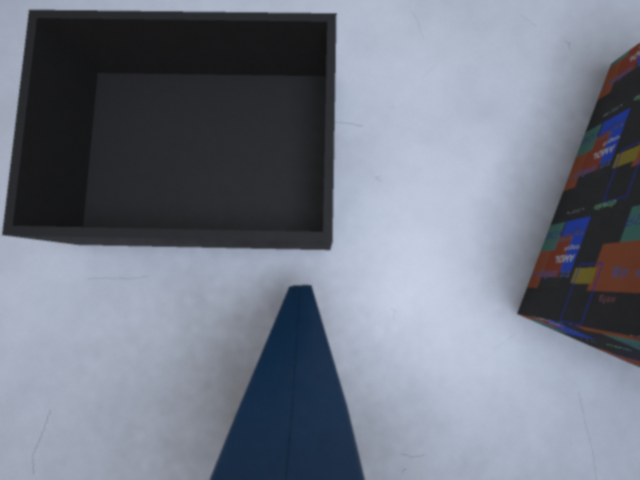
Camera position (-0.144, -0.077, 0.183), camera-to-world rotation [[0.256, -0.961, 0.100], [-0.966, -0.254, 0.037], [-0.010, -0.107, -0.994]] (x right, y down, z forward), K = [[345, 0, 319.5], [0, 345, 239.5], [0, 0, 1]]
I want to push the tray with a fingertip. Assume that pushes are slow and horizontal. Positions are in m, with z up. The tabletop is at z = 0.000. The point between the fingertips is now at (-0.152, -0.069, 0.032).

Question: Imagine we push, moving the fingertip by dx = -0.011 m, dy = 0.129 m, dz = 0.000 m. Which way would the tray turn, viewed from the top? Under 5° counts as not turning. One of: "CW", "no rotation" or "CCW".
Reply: no rotation
